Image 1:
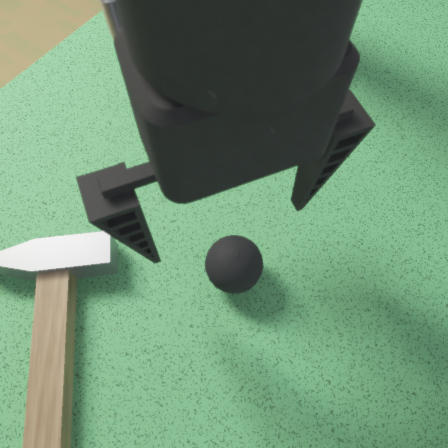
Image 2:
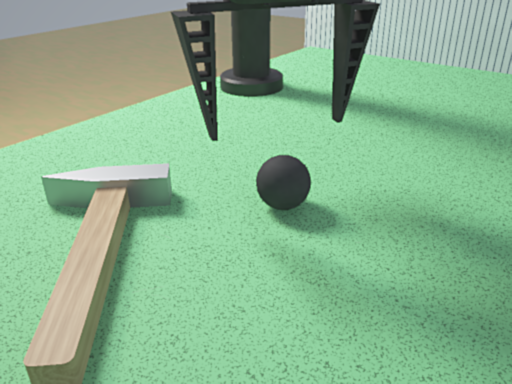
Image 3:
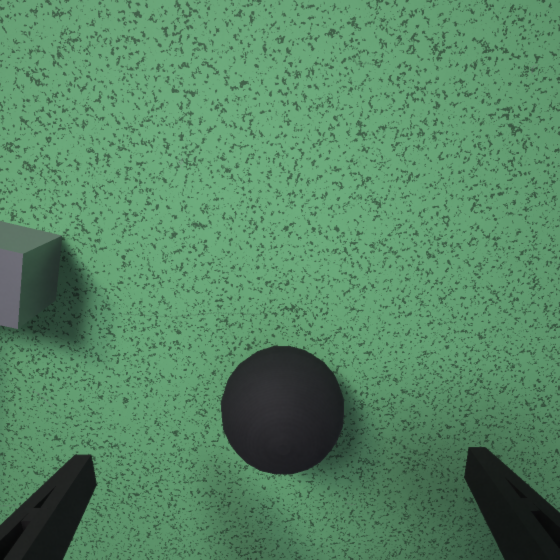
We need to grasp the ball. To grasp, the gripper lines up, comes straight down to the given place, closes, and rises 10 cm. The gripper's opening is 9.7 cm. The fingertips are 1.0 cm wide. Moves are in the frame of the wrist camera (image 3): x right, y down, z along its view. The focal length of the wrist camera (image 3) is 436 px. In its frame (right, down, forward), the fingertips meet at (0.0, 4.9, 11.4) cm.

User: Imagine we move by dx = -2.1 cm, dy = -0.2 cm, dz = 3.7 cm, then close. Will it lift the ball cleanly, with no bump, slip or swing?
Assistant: Yes
